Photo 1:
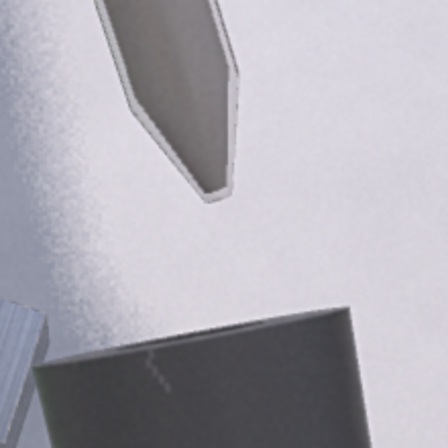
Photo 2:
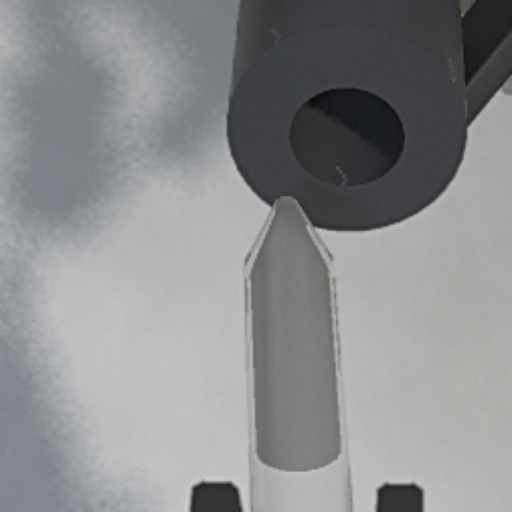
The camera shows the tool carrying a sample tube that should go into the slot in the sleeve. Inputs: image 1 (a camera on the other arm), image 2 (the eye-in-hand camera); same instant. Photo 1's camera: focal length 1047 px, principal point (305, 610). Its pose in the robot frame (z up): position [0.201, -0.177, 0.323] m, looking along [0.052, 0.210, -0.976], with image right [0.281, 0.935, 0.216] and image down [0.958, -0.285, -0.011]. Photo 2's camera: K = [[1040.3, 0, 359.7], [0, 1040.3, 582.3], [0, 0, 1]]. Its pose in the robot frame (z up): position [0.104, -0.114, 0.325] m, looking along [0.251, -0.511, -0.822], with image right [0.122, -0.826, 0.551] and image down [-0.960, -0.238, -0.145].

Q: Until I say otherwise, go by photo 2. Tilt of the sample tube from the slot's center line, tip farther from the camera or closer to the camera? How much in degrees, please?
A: Closer, 6 deg
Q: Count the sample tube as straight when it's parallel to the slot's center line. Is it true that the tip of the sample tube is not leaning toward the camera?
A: No
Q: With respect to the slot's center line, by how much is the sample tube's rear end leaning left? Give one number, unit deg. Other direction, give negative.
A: -5
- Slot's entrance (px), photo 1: (191, 335)
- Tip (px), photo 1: (218, 199)
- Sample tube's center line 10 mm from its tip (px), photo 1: (179, 75)
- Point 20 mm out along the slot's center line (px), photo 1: (138, 75)
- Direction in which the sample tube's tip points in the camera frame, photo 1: [0.30, 0.91, 0.28]
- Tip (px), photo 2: (286, 204)
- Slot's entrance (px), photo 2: (347, 139)
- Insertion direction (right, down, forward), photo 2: [0.01, -0.88, 0.48]
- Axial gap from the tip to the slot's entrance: 10.4 mm
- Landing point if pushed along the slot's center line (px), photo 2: (290, 138)
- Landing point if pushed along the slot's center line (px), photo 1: (242, 324)
